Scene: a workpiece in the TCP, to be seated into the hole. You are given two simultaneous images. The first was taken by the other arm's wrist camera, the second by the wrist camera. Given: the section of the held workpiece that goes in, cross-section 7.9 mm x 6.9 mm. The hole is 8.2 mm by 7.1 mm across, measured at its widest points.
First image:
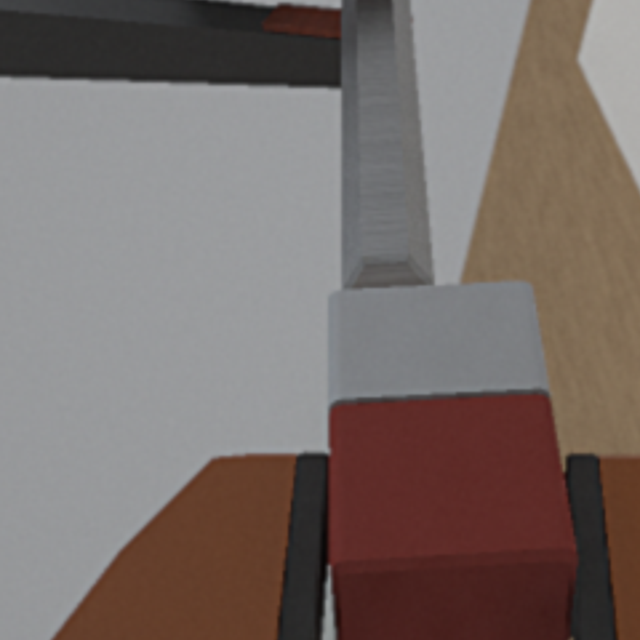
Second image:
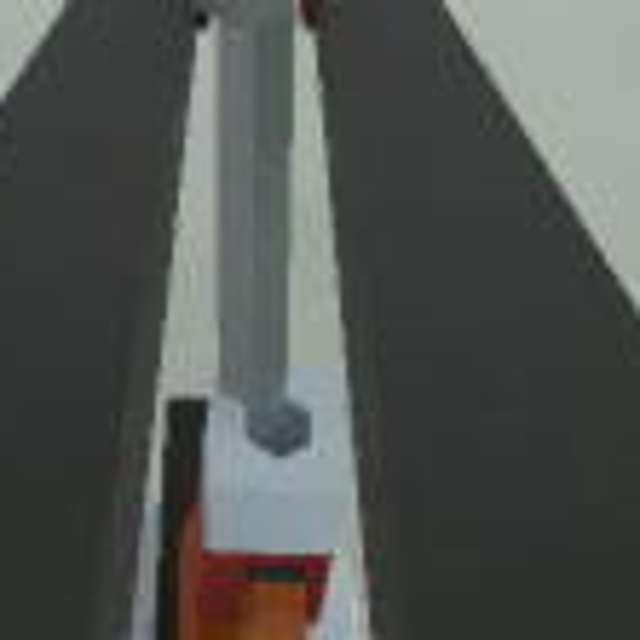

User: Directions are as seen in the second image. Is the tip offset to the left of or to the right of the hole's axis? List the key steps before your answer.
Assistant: Tip at [253, 378], hole at [279, 425]
Gap along the axis ≈ 11.0 mm
Pushed straight in, it lands at [242, 448]
Its miss has a component of 33.0 px to the left
Scale that way ≈ 9.4 px/mm
Offset = 33.0 / 9.4 = 3.5 mm
Final answer: left

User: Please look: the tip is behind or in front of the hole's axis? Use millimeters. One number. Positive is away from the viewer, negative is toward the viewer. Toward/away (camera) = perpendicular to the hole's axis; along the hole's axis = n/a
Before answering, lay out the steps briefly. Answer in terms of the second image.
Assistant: The second image: tip at [253, 378], hole at [279, 425]
The first image: tip at [388, 290], hole at [431, 352]
Let g be the gap along the axis, d the offset away from the second image's camera, and s the offset to the right in the second image
s ≈ -3.5 mm
In the second image it looks 3.9 mm out along the axis: 0.61 g + 0.79 d + 0.01 s = 3.9
In the first image it looks -3.2 mm across the axis (right is positive): 0.99 d - 0.1 s = -3.2
Solving: g = 11.1 mm, d = -3.6 mm
Final answer: -3.6

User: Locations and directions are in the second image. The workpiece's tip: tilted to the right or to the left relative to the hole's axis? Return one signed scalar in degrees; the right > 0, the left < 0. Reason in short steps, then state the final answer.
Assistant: Tip at [253, 378]
30 mm back along its center line: [254, 158]
If it were straight, that would be at [287, 161]
The difference has a component of 32.4 px to the left
At about 10.85 px/mm, that's 32.4 / 10.85 = 3.0 mm
Its back end leans asin(3.0 / 30) = 6° that way, so its tip points to the right
Final answer: 6

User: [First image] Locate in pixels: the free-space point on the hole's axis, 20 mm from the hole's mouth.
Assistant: [417, 184]

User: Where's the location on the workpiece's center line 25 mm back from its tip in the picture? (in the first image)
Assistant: [381, 131]

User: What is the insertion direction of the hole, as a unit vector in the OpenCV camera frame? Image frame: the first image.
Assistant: [0.07, 0.60, -0.79]

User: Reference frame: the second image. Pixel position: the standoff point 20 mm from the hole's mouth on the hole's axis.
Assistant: [301, 296]

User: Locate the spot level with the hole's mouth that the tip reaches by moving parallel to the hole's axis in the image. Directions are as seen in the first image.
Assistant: [393, 389]

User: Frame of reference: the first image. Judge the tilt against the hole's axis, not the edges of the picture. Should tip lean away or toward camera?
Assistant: away

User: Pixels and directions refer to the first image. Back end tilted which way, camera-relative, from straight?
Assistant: Away from the camera.
